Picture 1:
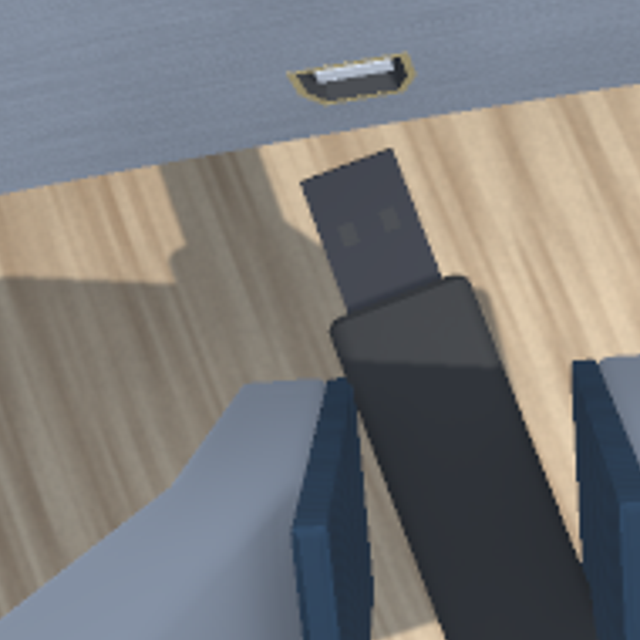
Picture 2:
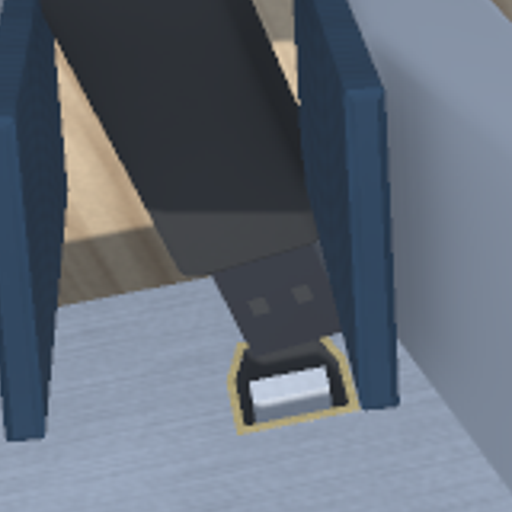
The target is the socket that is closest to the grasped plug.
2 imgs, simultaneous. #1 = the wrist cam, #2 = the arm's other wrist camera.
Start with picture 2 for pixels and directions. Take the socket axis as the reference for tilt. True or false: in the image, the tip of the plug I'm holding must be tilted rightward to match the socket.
False
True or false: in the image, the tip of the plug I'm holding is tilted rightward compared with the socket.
True
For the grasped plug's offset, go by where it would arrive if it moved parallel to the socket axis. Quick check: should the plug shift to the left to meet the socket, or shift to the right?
It should shift to the left.
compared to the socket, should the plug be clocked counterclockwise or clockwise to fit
counterclockwise
